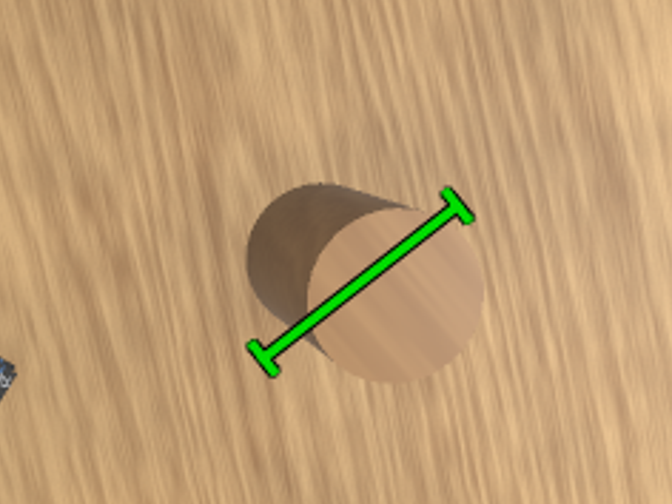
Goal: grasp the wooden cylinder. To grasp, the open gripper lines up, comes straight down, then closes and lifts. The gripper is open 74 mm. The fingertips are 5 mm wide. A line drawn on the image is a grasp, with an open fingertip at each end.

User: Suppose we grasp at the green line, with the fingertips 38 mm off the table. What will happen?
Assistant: It's held firmly, and lifts cleanly.
